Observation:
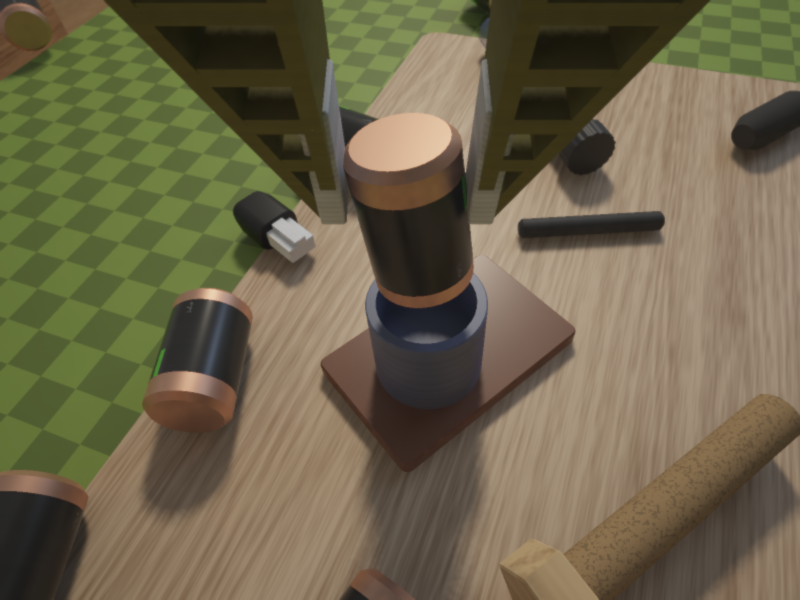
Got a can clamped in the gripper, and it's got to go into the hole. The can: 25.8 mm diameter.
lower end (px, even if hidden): (425, 275)
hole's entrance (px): (426, 300)
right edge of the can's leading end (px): (466, 271)
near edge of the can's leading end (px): (425, 306)
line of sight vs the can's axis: 45.2°
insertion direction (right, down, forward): [0.05, 0.62, 0.79]
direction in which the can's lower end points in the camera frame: [0.16, 0.67, 0.72]
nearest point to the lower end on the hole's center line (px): (425, 274)
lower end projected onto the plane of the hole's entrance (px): (426, 301)

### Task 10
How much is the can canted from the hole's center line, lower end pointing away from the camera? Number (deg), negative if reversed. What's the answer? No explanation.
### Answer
-4.7

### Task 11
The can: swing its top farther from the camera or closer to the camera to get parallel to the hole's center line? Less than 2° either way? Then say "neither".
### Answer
closer

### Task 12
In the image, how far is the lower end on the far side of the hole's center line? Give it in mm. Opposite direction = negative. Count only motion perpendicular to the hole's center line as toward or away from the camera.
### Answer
0

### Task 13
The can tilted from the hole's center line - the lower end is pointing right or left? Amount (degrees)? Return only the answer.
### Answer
right, 6.0°

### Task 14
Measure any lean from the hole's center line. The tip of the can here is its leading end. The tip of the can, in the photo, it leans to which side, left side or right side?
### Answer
right
